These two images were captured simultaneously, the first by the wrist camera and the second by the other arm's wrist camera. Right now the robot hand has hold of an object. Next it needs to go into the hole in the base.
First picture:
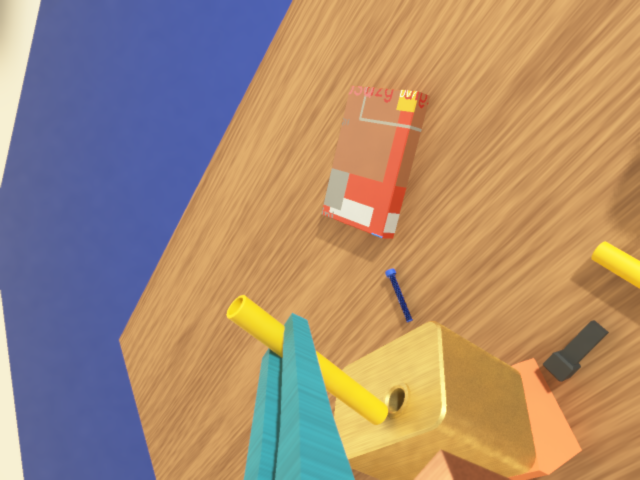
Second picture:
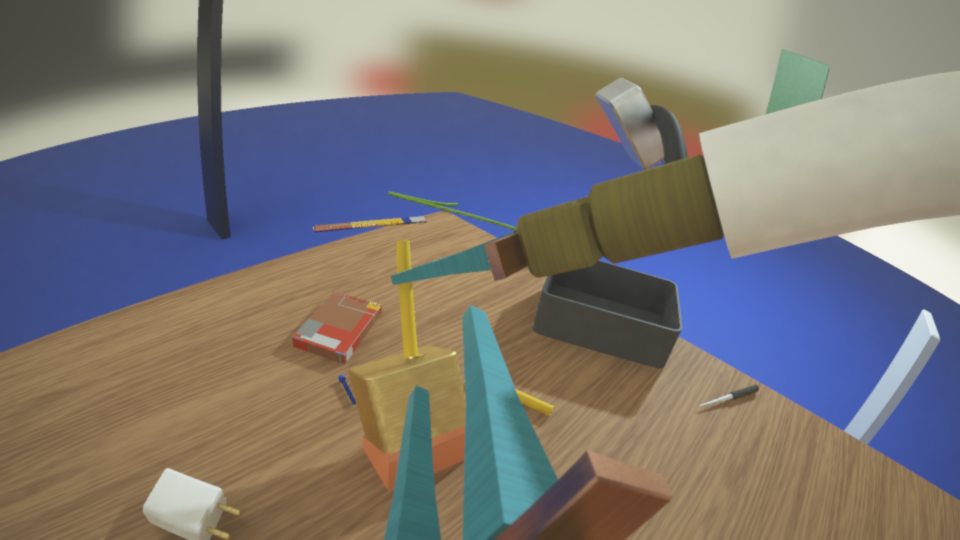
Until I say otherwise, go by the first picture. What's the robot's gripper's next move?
Swing the object's back end 9° down in the image and 6° farther from the camera, pivoting on its leading end. Move the object 0.79 cm up in the image and 0.29 cm closer to the camera. Then push it straight in.
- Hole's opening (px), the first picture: (394, 398)
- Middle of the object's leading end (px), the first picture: (378, 413)
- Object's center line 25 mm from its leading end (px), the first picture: (337, 382)
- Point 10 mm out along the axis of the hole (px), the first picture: (375, 389)
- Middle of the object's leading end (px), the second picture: (411, 356)
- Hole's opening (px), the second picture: (417, 356)
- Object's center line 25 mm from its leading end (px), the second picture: (407, 318)
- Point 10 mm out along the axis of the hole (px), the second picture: (414, 341)
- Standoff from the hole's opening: 0.23 cm
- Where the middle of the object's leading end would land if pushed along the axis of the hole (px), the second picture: (411, 359)
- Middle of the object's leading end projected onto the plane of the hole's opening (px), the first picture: (383, 415)
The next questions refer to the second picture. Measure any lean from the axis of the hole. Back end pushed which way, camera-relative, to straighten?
Toward the camera.
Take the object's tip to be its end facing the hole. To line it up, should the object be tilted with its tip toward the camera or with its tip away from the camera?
Tilt it 8° with its tip away from the camera.
